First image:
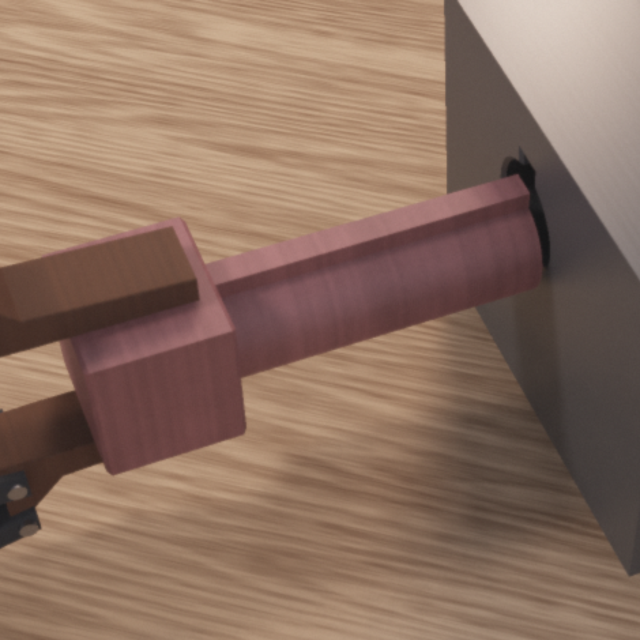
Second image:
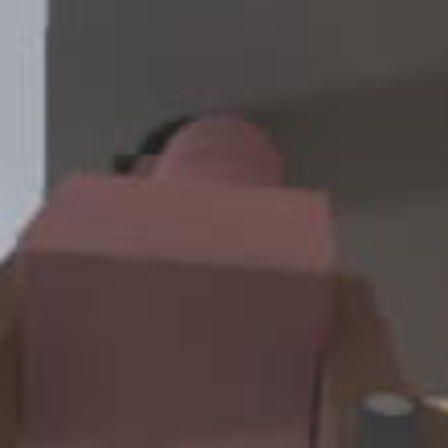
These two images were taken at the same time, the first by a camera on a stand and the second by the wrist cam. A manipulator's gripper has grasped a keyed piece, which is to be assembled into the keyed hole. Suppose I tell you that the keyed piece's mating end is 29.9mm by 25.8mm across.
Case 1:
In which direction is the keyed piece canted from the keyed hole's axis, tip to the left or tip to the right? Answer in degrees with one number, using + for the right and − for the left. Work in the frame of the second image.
3
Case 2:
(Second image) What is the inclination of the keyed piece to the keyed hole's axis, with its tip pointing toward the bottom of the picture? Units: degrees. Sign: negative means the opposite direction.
0
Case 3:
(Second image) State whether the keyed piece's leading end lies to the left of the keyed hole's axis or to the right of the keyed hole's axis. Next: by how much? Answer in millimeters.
Right, 5 mm
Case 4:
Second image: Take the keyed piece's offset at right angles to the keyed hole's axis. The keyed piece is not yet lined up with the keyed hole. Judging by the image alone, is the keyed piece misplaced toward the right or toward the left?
Toward the right
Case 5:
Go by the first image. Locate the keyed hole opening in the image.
(525, 214)
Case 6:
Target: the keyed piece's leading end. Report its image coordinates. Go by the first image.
(518, 236)
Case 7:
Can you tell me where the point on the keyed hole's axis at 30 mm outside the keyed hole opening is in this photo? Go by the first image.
(407, 253)
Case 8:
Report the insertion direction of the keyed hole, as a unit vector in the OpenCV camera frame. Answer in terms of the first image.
[0.92, -0.33, 0.20]
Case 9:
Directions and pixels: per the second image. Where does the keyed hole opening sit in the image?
(197, 179)
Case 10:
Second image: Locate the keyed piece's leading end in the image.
(220, 176)
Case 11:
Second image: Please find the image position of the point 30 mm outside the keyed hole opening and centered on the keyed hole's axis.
(192, 219)
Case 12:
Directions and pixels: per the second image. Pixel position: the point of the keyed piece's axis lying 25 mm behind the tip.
(213, 207)
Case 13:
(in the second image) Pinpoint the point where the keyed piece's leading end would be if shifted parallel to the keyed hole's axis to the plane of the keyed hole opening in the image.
(221, 173)
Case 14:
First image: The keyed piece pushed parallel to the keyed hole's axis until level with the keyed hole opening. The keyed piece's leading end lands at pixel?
(527, 233)
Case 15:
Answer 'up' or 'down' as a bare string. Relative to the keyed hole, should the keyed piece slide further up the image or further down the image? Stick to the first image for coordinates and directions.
up
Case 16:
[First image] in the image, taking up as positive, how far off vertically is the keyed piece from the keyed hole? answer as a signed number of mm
-4 mm
